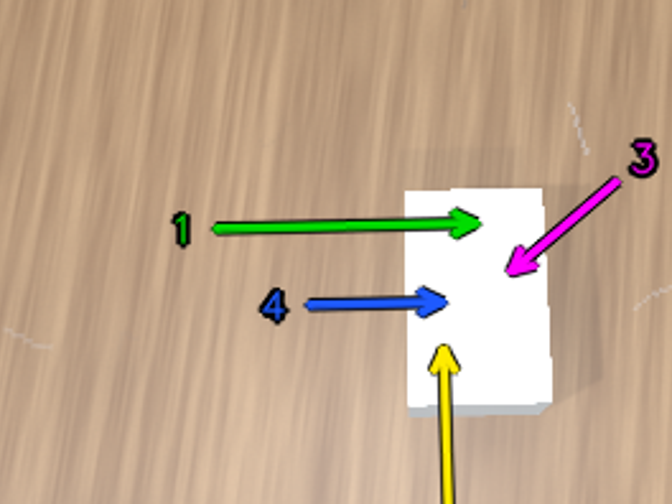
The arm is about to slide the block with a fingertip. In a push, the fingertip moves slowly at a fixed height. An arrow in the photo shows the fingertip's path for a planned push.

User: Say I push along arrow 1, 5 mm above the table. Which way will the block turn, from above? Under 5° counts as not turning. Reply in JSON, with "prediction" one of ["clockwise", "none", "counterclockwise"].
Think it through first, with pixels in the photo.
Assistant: The push goes from (216, 228) to (475, 223).
In the photo, it goes mostly right.
The center of mass is at (473, 306). Projected to the push's height, it's at (472, 311).
The push's line passes above the center of mass.
Pushing right, above the center of mass, turns it clockwise.
Answer: {"prediction": "clockwise"}
